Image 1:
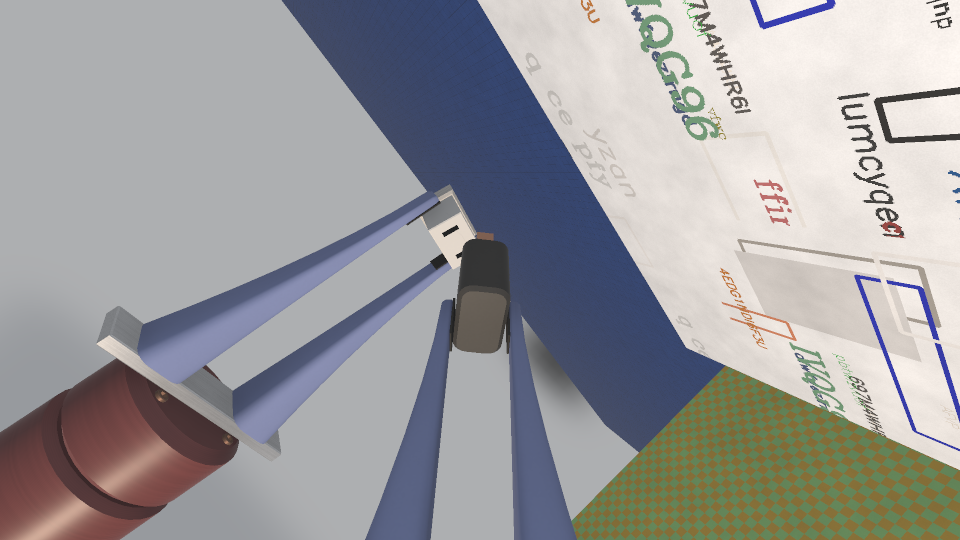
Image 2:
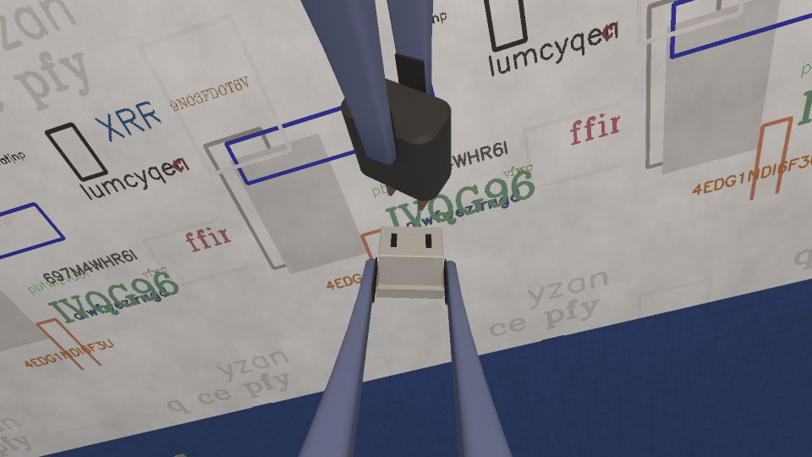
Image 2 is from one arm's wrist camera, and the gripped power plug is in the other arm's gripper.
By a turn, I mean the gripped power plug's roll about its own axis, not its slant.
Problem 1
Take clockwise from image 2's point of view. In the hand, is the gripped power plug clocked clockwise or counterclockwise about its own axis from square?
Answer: Clockwise
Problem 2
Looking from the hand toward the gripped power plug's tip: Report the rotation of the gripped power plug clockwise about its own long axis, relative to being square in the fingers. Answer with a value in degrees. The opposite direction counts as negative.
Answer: 5
